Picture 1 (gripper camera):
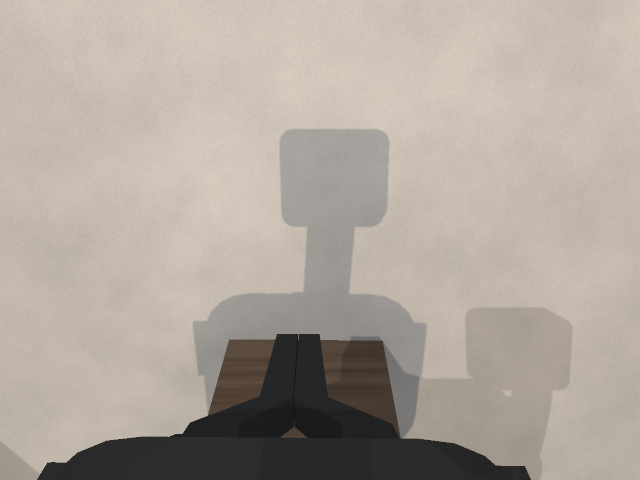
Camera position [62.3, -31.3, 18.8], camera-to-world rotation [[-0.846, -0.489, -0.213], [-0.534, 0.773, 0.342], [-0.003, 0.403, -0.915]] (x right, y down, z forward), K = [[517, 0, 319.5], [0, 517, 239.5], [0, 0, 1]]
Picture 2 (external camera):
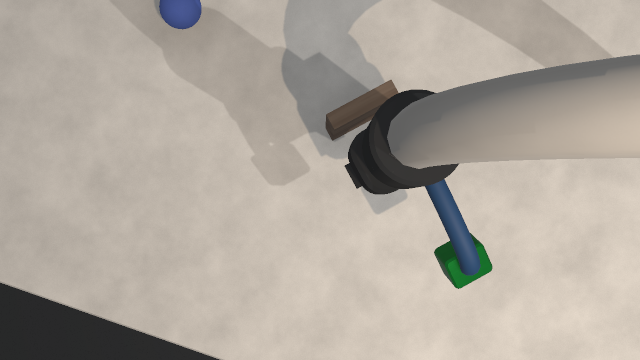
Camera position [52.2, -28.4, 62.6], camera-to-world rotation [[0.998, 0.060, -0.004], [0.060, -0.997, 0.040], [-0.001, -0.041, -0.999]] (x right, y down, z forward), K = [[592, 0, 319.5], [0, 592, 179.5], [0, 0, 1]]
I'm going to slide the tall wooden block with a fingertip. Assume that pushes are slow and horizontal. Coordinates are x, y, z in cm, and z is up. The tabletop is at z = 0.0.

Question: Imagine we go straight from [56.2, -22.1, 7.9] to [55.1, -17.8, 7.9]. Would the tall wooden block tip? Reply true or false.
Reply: true

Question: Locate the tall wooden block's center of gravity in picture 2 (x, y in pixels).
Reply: [359, 112]
